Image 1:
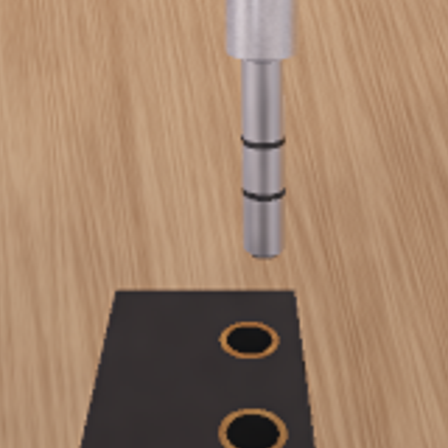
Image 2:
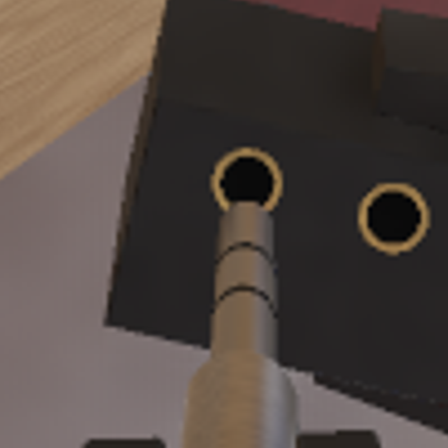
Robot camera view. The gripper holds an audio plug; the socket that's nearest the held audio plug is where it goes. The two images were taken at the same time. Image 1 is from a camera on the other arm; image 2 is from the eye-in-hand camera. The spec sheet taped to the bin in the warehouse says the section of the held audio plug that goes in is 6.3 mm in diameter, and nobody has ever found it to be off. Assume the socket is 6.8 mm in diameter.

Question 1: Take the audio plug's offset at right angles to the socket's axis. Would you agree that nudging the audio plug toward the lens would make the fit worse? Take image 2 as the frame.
Yes
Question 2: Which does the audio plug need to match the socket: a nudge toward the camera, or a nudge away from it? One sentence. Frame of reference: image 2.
It needs a nudge away from the camera.
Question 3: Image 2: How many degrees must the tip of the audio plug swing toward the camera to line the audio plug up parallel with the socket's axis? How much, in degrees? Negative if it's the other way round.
0
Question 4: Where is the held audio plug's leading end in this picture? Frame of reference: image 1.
[264, 251]
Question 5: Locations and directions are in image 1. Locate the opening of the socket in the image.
[249, 339]
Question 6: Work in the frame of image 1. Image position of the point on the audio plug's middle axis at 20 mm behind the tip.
[263, 117]
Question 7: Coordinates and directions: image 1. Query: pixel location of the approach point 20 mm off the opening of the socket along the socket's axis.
[249, 208]
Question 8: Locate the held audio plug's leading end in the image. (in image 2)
[246, 224]
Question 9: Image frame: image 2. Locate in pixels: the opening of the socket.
[247, 183]
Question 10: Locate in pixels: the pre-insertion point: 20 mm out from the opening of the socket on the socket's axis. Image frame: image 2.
[248, 280]
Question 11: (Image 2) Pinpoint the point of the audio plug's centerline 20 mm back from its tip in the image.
[243, 338]
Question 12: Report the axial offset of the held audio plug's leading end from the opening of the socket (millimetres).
13.1
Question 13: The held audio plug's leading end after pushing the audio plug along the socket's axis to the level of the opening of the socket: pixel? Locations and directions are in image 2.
[246, 164]
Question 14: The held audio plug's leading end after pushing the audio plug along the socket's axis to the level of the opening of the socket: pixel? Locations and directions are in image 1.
[264, 337]
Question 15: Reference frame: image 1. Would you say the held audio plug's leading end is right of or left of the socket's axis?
right
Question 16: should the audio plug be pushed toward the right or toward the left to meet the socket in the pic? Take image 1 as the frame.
toward the left
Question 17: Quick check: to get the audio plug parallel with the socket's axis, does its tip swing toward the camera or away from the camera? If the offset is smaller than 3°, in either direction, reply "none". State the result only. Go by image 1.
none
